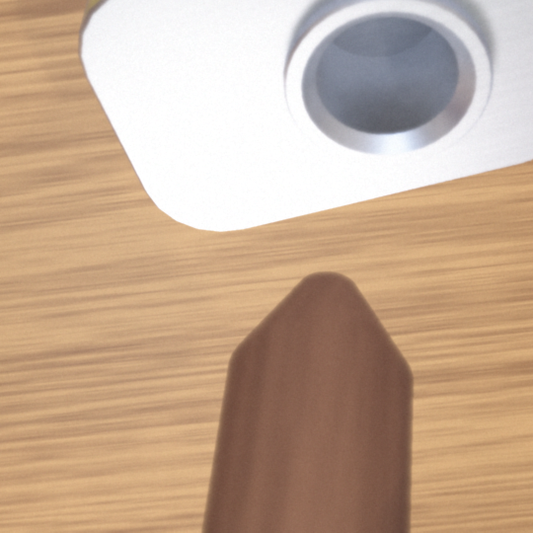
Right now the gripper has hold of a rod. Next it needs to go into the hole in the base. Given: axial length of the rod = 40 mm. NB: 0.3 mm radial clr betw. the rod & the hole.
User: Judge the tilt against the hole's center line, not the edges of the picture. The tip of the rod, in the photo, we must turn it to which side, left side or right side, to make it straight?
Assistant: left

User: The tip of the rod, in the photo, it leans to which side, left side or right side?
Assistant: right

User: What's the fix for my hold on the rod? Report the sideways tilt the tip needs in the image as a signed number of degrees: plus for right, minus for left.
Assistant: -6°

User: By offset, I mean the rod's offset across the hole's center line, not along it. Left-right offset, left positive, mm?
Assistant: 8.2 mm

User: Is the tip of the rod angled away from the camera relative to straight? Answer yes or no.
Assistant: no

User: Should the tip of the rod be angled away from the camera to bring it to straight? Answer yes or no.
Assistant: yes

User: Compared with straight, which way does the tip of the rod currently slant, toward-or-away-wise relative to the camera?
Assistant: Toward the camera
